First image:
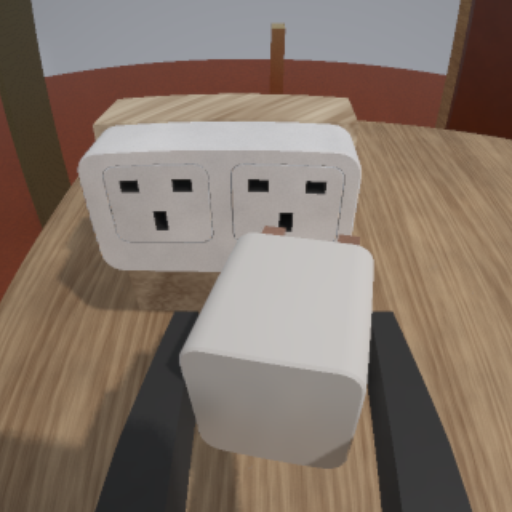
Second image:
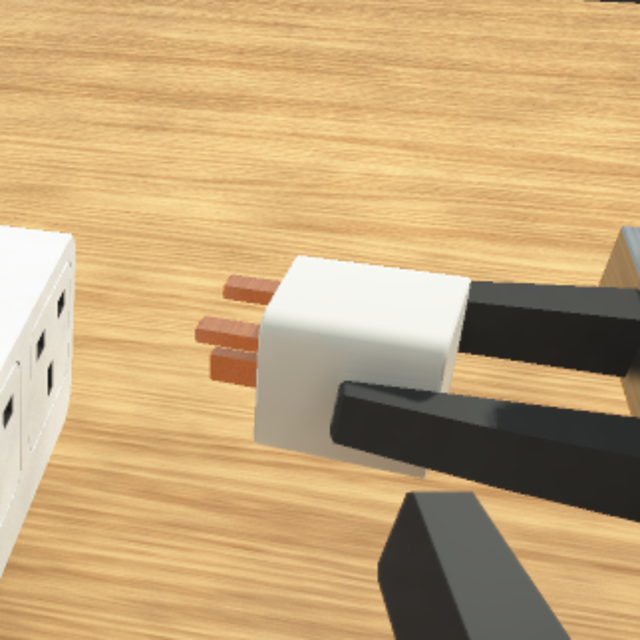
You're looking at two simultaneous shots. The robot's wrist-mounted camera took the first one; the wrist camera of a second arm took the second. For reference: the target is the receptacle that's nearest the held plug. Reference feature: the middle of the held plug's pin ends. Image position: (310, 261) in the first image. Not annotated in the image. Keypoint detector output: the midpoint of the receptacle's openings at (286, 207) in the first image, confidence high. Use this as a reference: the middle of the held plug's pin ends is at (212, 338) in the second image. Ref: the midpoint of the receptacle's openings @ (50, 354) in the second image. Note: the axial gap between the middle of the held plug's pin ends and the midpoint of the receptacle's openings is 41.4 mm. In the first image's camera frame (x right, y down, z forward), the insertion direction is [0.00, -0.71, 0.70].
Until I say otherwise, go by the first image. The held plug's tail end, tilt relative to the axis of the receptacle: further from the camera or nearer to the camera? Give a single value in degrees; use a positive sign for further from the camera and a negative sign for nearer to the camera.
-6
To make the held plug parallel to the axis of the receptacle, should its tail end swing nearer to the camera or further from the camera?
further
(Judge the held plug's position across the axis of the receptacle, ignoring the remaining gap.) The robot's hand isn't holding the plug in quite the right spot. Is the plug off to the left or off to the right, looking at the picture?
It's off to the right.
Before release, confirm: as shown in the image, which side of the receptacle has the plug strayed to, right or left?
Right
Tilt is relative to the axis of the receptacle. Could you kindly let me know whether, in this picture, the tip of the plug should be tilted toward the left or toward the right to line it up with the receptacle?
The tip should be tilted toward the left.
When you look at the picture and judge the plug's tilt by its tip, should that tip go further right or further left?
The tip should go further left.
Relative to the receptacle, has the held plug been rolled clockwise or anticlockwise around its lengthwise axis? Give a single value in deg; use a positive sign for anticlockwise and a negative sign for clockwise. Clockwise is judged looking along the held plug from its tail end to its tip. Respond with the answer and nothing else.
2
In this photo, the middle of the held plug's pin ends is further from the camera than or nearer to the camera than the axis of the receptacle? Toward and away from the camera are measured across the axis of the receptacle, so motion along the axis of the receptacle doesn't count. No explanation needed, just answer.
nearer
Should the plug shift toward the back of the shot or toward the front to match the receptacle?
Toward the back
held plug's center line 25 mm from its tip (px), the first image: (296, 316)
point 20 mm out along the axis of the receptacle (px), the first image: (286, 237)
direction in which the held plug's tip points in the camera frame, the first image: [0.20, -0.63, 0.75]
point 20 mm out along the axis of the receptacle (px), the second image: (124, 365)
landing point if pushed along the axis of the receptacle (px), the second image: (57, 317)
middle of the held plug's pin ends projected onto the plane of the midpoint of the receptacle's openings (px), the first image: (305, 191)
